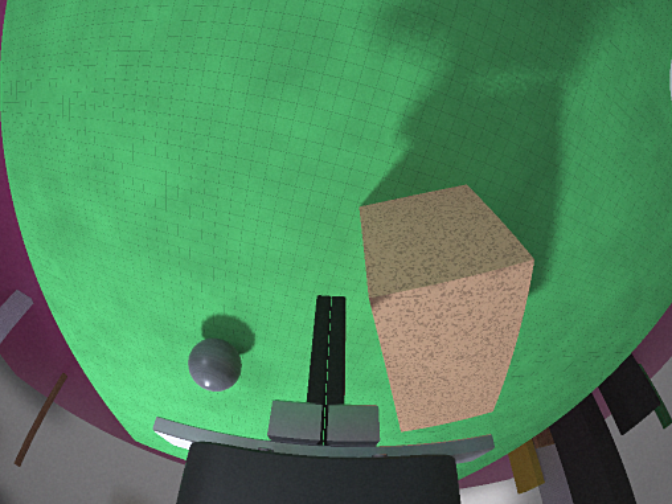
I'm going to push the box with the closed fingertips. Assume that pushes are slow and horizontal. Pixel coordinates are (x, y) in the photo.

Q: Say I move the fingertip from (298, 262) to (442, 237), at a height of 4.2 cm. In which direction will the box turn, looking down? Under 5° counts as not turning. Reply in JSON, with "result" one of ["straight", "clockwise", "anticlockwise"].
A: {"result": "clockwise"}
